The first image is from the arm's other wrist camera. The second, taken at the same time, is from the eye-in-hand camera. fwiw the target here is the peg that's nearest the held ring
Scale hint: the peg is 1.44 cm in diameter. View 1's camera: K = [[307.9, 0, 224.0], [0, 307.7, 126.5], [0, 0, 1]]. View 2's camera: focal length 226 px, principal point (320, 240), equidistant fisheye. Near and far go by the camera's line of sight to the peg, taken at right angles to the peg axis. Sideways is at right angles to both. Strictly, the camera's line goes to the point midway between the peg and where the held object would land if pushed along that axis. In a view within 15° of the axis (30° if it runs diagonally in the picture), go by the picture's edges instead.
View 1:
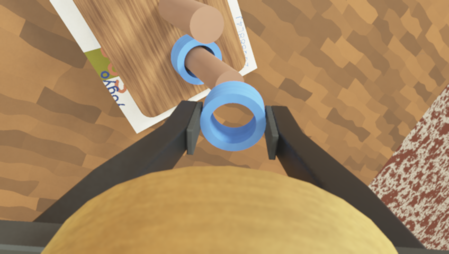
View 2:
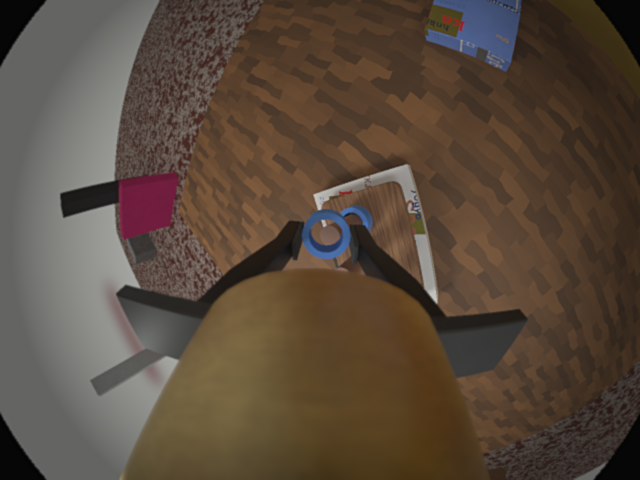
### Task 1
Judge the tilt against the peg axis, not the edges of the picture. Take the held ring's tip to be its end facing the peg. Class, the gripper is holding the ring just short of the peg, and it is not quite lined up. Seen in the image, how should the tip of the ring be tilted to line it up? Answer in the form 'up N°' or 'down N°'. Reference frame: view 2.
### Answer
down 13°
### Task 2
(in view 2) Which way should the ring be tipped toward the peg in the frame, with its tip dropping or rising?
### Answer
dropping
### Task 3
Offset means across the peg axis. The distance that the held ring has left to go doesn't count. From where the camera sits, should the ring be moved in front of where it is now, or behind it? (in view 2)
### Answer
behind
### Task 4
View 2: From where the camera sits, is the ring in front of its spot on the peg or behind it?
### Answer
in front
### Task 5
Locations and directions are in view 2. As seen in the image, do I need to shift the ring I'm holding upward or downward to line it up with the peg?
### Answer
downward
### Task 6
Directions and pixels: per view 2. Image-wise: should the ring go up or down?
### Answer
Down
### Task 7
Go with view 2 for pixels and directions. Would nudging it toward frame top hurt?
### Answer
Yes
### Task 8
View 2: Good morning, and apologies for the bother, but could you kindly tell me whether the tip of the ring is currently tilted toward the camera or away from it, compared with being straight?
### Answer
Away
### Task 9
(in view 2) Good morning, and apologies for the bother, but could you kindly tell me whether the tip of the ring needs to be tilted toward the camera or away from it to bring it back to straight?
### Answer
Toward
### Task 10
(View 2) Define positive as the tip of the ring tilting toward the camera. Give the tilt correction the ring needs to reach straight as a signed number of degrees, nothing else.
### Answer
24
